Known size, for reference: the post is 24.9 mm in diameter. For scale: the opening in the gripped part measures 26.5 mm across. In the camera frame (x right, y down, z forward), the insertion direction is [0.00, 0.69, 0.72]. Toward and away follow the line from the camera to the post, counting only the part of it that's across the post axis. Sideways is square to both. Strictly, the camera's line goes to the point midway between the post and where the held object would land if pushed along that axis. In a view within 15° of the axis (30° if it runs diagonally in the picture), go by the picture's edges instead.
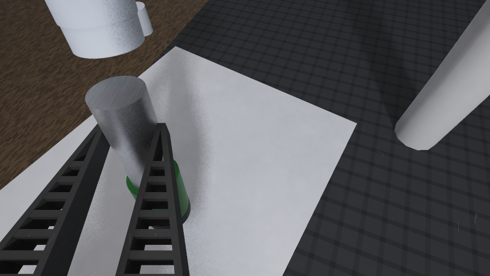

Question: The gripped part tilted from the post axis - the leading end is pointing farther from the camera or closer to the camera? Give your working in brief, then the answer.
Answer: If it were straight, the gripped part would be seen about 67° from end-on
It's seen about 71° from end-on
Its tail end leans 71 - 67 = 4° farther from the camera, so its leading end points closer to the camera
Answer: closer
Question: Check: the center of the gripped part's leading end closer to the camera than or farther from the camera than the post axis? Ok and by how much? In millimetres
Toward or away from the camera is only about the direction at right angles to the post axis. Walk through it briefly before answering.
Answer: Leading end at (110, 44), post at (116, 91)
Gap along the axis ≈ 14.4 mm
Pushed straight on, it lands at (121, 73)
Its miss has a component of 15.9 px farther from the camera
Scale that way ≈ 1.19 px/mm
Offset = 15.9 / 1.19 = 13.4 mm
Answer: farther, 13.4 mm
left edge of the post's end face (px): (85, 100)
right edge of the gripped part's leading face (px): (143, 36)
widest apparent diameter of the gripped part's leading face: 73 px
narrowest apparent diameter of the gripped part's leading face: 24 px
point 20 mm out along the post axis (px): (96, 47)
